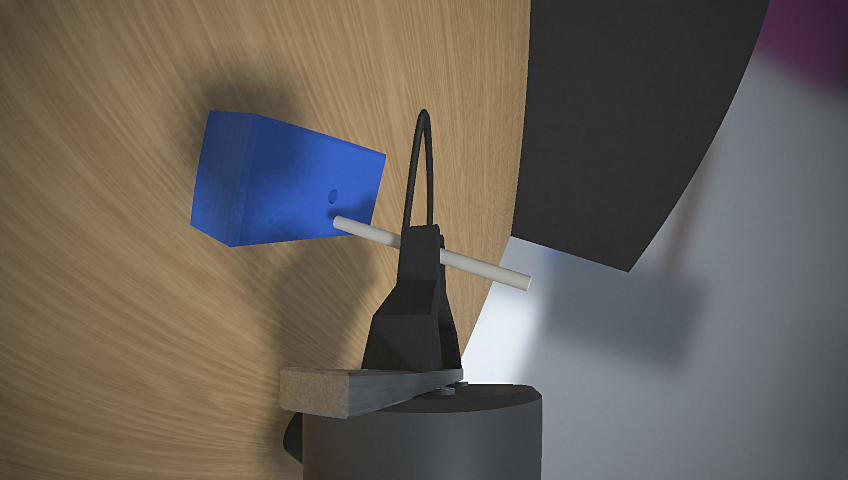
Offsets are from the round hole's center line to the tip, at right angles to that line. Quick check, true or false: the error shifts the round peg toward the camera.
True
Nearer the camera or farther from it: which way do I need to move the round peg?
Farther from it.
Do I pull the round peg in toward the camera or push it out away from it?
Push it out away from the camera, 7.5 mm.
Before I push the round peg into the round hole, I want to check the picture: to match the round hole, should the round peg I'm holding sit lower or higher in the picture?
higher
